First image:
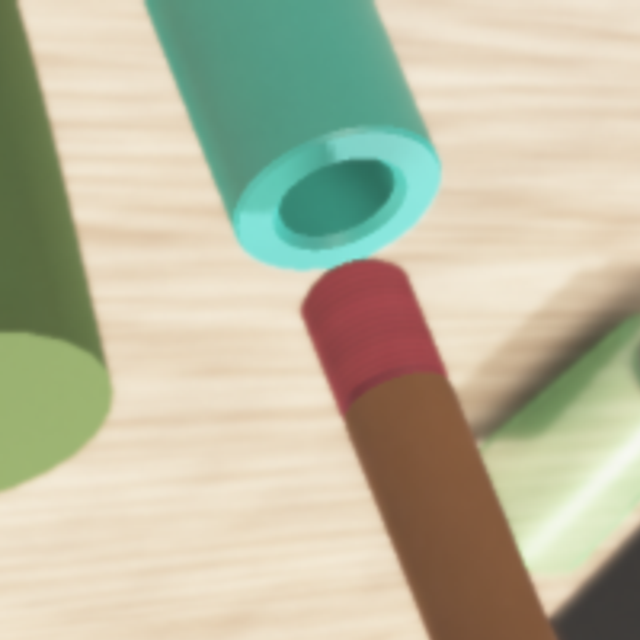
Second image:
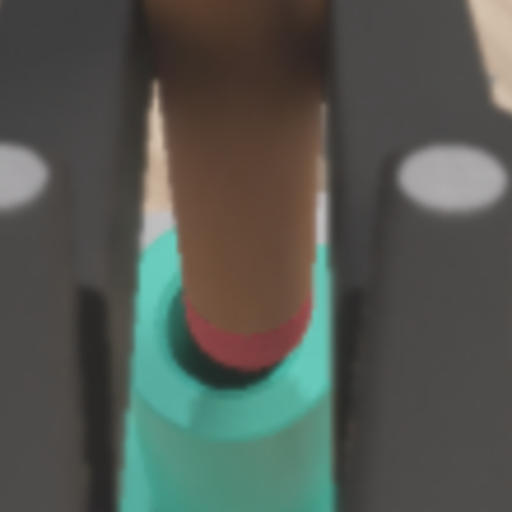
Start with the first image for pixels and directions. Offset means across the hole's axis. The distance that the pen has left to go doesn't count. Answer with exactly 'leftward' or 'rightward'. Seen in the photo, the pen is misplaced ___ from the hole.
leftward
